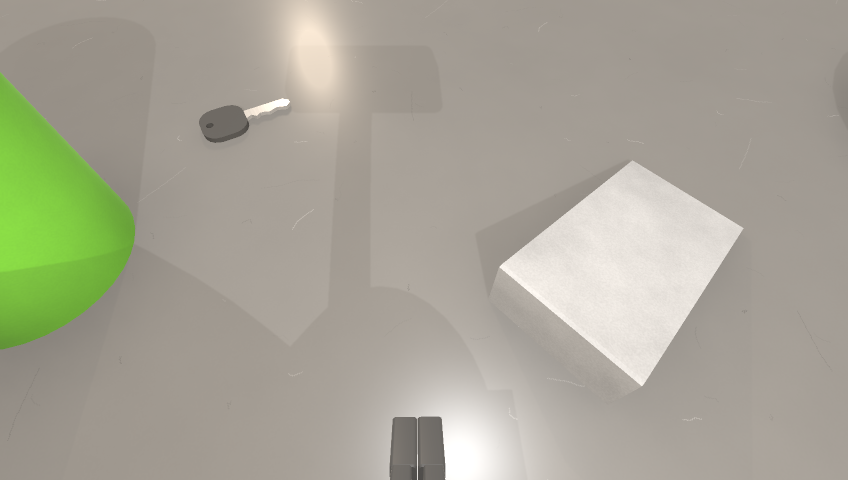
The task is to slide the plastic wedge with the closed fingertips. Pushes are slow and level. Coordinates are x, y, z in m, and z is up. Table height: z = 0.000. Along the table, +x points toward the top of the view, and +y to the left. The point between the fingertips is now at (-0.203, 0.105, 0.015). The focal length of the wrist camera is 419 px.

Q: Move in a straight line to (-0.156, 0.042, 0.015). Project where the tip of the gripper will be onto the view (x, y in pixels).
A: (580, 297)

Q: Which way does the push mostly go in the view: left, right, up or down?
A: right

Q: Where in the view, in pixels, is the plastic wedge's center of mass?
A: (610, 274)

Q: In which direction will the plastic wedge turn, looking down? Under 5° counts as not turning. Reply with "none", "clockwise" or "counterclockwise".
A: none

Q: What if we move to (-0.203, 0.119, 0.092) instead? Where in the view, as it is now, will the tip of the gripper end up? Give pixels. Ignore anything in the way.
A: (330, 352)

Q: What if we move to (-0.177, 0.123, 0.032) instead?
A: (361, 334)

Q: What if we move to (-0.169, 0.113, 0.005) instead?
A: (395, 336)
